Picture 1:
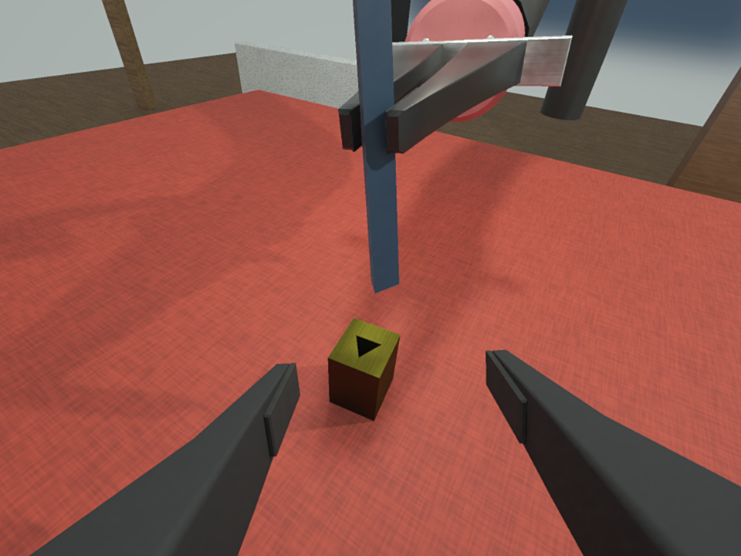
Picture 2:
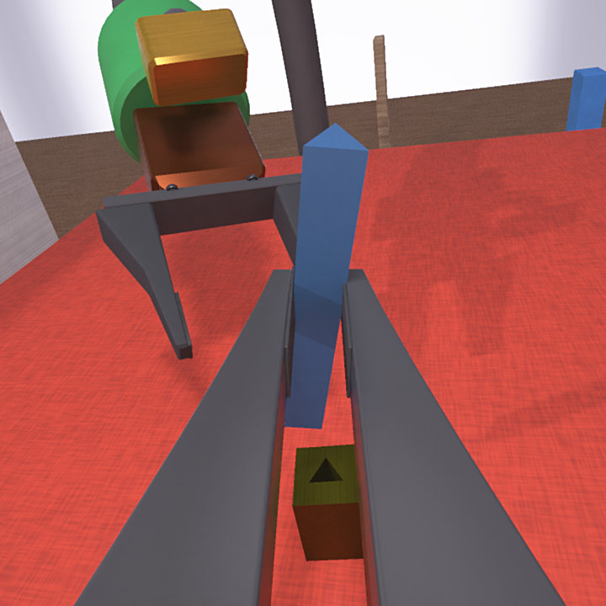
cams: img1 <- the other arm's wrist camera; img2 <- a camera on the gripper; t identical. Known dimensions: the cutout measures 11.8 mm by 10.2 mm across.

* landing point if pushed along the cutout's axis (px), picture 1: (376, 341)
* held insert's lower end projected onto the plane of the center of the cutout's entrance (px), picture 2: (316, 483)
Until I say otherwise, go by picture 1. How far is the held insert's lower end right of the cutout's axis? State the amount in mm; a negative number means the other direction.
4.2
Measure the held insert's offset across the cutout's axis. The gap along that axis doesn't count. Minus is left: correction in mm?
-4.2 mm
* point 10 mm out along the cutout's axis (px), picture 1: (366, 329)
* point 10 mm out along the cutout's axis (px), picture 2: (322, 453)
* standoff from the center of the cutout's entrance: 30.6 mm
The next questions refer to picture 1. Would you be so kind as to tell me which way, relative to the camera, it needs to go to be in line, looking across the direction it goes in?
Toward the camera
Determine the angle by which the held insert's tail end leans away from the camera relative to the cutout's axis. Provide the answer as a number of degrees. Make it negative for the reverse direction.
16
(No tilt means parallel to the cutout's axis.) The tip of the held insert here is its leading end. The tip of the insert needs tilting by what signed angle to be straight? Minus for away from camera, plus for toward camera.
-16°
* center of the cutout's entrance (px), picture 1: (365, 345)
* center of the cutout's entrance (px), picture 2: (326, 473)
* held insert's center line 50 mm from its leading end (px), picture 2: (317, 301)
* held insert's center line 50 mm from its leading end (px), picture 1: (373, 136)
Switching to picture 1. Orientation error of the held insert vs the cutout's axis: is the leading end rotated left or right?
right
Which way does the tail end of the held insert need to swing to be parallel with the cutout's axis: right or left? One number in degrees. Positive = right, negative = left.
8
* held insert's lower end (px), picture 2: (303, 418)
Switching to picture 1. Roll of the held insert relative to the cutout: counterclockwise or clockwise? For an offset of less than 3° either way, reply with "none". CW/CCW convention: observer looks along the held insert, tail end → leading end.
none
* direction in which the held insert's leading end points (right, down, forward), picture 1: [0.06, 0.91, 0.41]
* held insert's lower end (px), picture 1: (381, 286)
